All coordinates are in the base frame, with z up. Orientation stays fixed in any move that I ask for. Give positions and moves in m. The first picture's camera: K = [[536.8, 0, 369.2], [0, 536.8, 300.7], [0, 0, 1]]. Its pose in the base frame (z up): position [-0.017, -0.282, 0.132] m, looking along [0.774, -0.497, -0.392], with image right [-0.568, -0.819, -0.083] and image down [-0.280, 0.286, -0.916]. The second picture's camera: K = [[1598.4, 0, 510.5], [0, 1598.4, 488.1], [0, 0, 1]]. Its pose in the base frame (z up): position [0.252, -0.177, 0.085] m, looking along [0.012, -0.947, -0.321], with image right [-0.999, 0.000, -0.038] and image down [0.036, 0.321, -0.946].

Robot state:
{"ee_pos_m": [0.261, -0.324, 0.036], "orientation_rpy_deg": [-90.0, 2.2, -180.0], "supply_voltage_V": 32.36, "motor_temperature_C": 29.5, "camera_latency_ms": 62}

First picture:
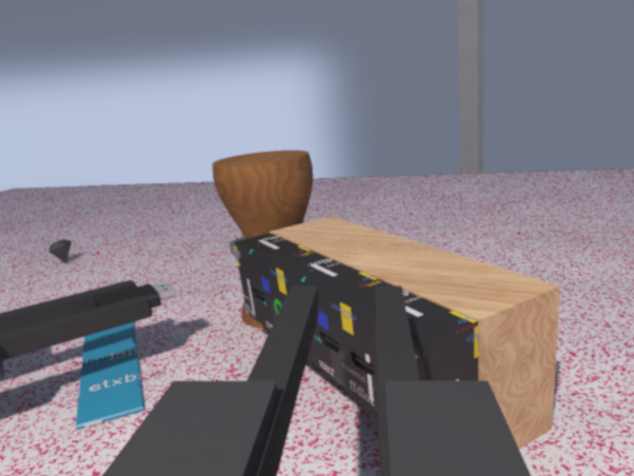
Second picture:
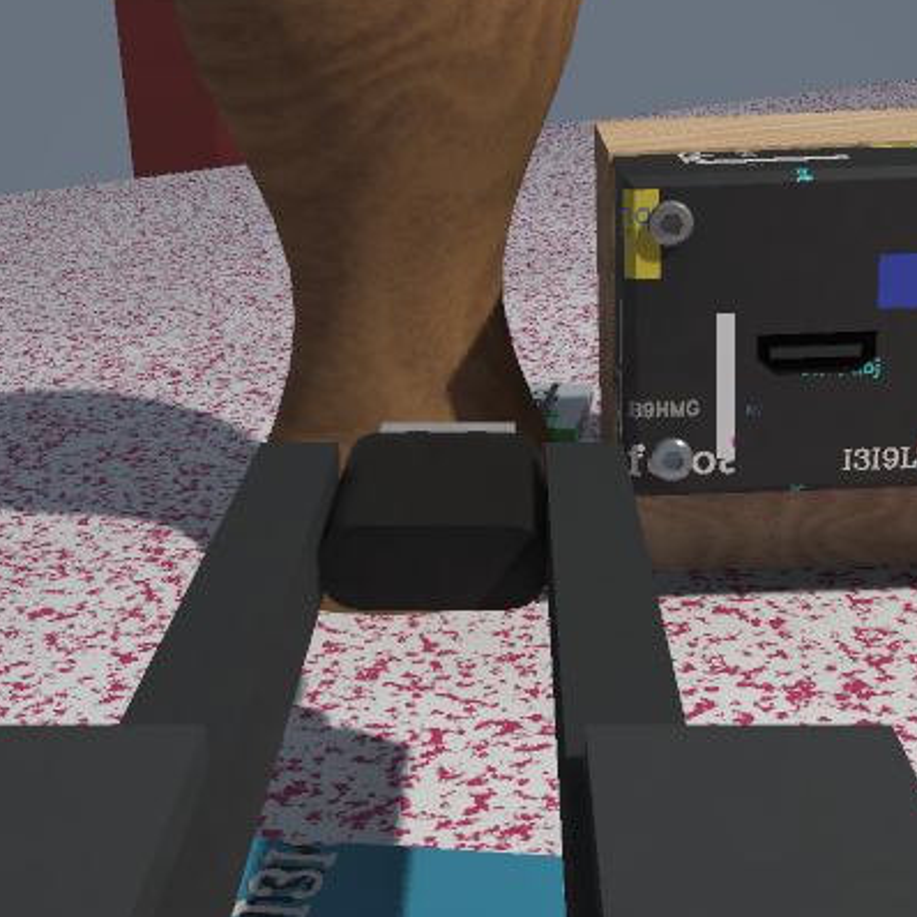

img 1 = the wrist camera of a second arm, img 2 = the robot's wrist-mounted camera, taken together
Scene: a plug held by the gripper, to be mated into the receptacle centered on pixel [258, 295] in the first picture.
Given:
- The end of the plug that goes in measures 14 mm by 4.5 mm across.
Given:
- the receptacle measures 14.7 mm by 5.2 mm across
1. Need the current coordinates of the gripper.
[0.261, -0.324, 0.036]
